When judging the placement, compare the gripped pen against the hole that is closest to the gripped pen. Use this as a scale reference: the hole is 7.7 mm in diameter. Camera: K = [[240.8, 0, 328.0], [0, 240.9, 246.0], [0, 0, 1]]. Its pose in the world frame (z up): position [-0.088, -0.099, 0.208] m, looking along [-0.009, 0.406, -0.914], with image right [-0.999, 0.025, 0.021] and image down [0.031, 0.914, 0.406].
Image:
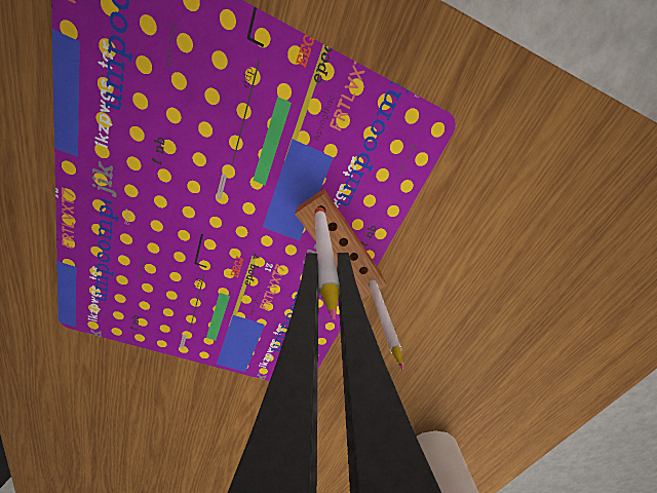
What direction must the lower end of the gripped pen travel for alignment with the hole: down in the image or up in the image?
down
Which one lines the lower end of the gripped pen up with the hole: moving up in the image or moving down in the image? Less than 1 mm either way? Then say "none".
down
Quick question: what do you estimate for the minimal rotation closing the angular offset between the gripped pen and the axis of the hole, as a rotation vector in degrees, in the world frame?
[0, 3, 0]
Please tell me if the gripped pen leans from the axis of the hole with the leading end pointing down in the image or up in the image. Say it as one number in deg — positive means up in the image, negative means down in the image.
-0.1
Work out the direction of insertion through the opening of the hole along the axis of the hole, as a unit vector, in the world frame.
[0.00, 0.00, -1.00]
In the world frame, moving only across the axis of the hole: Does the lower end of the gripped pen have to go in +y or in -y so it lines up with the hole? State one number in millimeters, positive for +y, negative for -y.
+5.0
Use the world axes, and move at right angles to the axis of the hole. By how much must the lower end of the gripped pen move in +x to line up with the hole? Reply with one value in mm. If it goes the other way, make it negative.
-0.7
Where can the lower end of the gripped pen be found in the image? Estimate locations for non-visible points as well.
x=319, y=211
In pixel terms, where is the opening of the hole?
x=321, y=210
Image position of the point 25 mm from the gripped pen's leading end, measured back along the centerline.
x=321, y=223
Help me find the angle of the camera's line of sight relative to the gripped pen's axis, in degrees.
15.7°
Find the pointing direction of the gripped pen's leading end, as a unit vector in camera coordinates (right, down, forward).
[-0.07, -0.40, 0.91]
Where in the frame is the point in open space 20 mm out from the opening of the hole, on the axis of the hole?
x=320, y=217
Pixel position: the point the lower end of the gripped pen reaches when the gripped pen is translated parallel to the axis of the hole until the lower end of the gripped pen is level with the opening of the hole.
x=319, y=204
